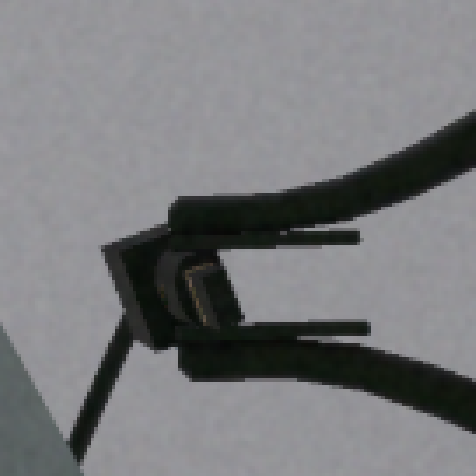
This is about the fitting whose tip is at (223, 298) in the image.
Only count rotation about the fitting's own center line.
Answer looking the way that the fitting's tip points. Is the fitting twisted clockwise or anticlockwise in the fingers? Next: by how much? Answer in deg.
17.6° clockwise
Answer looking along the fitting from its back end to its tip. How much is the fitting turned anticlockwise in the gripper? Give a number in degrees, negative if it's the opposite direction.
-17.6
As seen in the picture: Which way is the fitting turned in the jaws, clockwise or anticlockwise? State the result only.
Anticlockwise
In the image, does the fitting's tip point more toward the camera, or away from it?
Toward
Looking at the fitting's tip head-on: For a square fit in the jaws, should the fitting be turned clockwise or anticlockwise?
Clockwise
